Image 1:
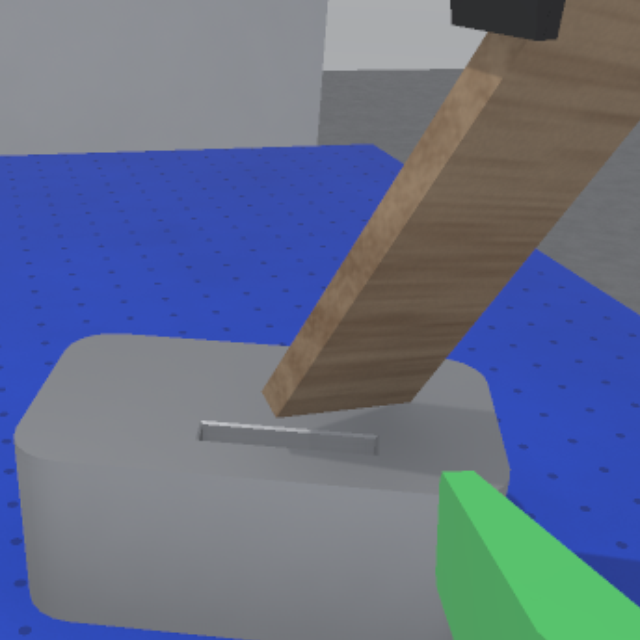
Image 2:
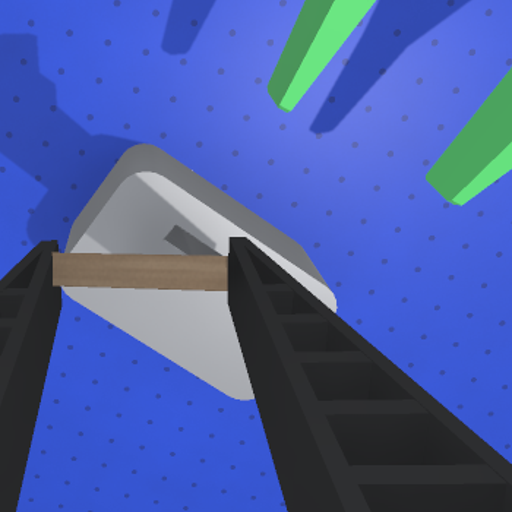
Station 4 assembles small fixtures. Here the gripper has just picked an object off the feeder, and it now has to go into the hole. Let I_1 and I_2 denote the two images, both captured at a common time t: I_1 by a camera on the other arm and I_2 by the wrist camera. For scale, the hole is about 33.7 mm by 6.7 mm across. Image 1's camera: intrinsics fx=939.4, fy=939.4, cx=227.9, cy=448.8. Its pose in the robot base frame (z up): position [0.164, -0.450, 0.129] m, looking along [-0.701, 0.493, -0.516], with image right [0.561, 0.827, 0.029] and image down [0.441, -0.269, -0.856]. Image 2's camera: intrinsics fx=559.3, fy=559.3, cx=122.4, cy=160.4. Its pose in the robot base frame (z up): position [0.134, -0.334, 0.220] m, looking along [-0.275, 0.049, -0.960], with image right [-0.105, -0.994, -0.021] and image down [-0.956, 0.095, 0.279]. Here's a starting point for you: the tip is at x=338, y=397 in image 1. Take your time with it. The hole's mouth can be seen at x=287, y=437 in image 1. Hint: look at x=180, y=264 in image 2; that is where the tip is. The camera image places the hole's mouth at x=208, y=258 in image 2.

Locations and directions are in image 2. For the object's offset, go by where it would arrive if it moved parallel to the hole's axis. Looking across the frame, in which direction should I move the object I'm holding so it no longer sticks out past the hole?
To the right.

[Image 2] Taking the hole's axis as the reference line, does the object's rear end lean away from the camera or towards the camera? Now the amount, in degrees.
towards, 27°

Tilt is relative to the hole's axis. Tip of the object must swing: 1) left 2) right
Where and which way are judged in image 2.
1

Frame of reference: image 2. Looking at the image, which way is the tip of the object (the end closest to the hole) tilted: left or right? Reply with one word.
right

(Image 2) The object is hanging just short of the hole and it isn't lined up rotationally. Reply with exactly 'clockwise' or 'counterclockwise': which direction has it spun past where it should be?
counterclockwise

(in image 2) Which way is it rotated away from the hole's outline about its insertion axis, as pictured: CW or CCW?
CCW

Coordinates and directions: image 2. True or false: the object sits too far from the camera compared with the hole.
False

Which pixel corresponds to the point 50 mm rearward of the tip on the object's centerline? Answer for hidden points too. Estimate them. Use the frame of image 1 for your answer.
x=487, y=191

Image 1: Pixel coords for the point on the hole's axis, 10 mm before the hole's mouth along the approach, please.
x=290, y=391

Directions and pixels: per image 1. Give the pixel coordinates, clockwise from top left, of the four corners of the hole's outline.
x=203, y=421, x=375, y=436, x=376, y=454, x=198, y=439

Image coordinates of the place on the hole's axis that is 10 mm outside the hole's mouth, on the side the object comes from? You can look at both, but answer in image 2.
x=212, y=271

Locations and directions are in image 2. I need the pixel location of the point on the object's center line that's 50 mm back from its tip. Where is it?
x=163, y=267

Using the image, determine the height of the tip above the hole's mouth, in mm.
7 mm

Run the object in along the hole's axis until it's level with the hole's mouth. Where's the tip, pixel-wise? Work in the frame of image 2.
x=179, y=255

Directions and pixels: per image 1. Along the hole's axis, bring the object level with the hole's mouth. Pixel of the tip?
x=335, y=428
